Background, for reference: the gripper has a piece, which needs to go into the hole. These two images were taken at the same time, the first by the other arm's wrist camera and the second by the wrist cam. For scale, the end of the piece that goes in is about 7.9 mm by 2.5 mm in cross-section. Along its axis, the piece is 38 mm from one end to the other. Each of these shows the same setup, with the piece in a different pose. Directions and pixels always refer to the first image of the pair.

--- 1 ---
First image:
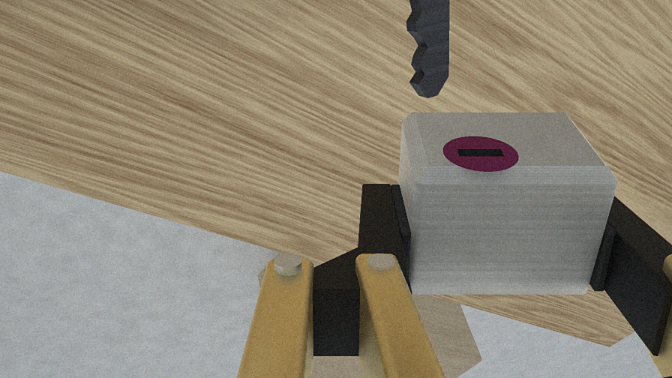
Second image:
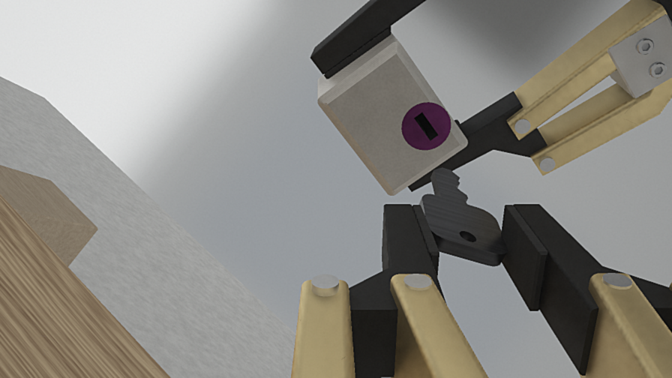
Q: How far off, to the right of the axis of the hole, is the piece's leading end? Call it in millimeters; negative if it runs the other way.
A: -11
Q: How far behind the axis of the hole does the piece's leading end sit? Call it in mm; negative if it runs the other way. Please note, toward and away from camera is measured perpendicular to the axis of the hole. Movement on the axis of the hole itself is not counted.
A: 1
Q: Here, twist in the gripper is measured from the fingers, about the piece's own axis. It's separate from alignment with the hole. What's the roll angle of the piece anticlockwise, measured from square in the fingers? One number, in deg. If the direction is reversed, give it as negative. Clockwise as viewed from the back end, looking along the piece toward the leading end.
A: -17
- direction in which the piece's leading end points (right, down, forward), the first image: [0.07, 0.90, 0.42]

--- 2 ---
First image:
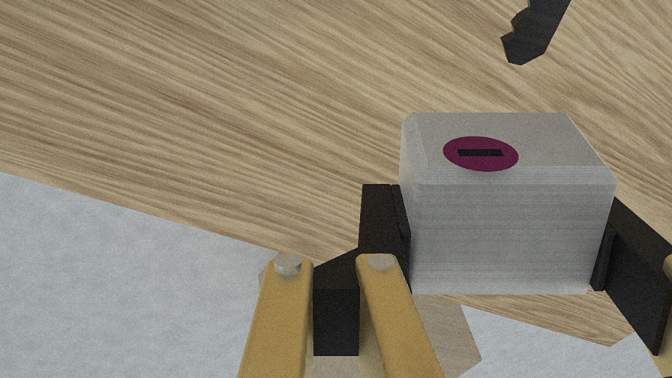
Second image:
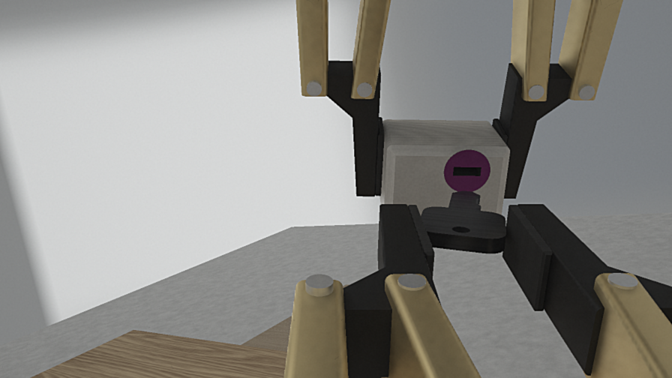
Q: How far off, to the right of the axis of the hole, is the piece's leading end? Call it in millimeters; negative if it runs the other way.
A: 3
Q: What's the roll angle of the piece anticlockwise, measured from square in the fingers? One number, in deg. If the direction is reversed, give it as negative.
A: -1
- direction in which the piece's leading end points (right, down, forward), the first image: [-0.24, 0.75, 0.61]

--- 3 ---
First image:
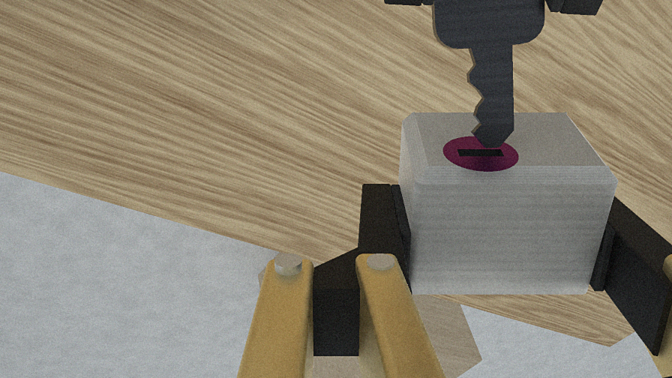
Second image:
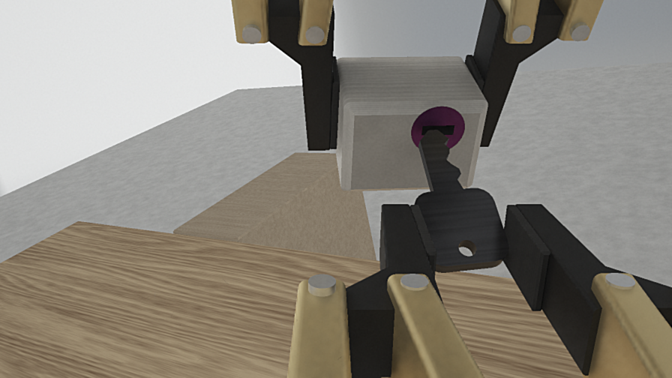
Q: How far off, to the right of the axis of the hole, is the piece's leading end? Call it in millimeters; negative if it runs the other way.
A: 2
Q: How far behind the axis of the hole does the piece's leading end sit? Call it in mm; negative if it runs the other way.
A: 1
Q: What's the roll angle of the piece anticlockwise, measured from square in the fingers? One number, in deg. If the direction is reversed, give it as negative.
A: -2
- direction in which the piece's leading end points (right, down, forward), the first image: [0.08, 0.98, 0.19]

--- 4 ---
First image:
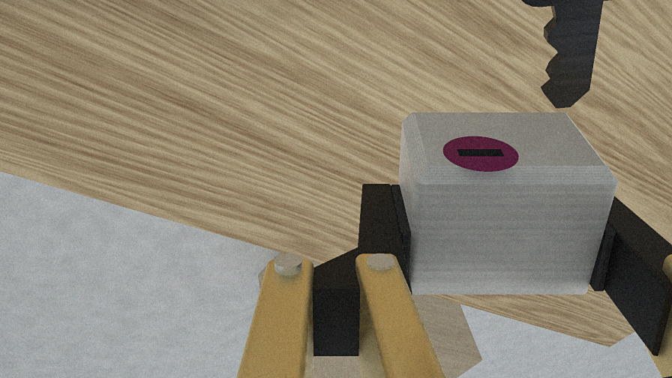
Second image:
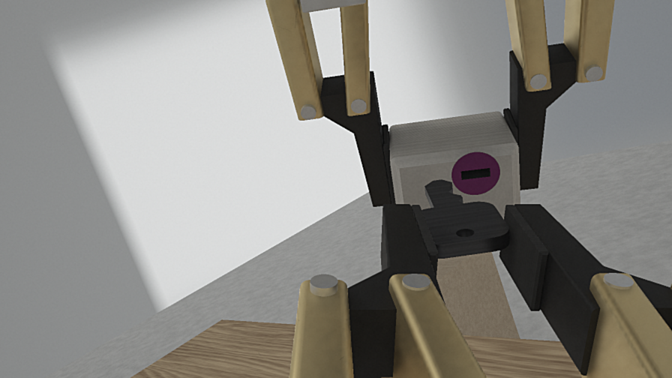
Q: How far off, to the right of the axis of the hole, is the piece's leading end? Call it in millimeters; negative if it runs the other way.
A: 12
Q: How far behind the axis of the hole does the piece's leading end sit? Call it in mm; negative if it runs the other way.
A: 0
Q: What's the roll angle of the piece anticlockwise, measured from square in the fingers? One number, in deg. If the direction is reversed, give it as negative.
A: 9
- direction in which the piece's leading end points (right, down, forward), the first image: [0.11, 0.80, 0.59]
